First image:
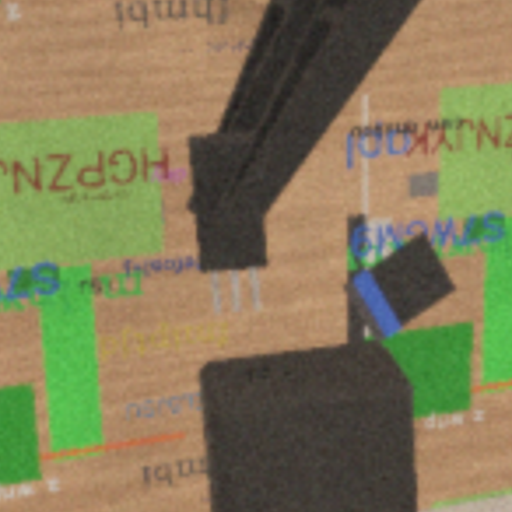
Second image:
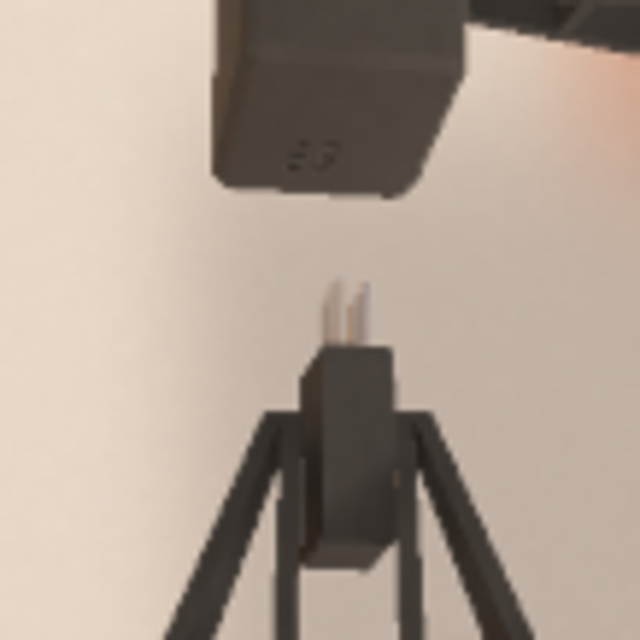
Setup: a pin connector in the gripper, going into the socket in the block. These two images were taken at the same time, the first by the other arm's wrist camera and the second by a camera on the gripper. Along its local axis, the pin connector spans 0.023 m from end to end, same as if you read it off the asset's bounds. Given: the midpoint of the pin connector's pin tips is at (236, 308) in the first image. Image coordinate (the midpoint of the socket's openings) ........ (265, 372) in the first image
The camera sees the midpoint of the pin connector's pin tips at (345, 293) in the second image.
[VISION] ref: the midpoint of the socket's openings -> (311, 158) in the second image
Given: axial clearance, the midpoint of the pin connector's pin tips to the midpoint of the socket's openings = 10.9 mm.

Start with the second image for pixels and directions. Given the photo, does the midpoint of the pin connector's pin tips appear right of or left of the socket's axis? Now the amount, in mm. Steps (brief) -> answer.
Tip at (345, 293), socket at (311, 158)
Gap along the axis ≈ 10.9 mm
Pushed straight in, it lands at (345, 176)
Its miss has a component of 33.3 px right
Scale that way ≈ 11.57 px/mm
Offset = 33.3 / 11.57 = 2.9 mm
=> 2.9 mm right
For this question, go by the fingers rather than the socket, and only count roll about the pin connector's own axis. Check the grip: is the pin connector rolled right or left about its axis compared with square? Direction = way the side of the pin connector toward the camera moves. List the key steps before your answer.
Across its tip, its midline runs from (327, 292) to (364, 295)
Square in the fingers, that would run from (326, 293) to (364, 293)
So it's rolled about 14° right
=> Right
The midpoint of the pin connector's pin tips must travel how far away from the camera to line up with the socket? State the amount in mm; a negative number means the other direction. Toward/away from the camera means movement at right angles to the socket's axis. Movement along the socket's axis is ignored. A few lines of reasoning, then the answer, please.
The second image: tip at (345, 293), socket at (311, 158)
The first image: tip at (236, 308), socket at (265, 372)
Let g be the gap along the axis, d the offset away from the second image's camera, and s the offset to the right in the second image
s ≈ 2.9 mm
In the second image it looks 11.5 mm out along the axis: 0.91 g + 0.42 d = 11.5
In the first image it looks -3.0 mm across the axis (right is positive): -0.96 d + 0.27 s = -3.0
Solving: g = 10.8 mm, d = 3.9 mm
=> -3.9
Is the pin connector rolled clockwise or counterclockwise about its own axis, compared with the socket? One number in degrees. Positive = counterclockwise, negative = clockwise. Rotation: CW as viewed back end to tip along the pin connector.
-5
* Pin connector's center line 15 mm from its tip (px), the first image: (227, 196)
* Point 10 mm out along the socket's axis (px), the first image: (259, 303)
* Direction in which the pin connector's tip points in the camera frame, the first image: [0.05, 0.94, 0.32]
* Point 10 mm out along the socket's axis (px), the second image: (311, 266)
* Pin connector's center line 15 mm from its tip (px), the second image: (346, 465)
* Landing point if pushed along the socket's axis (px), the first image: (243, 385)
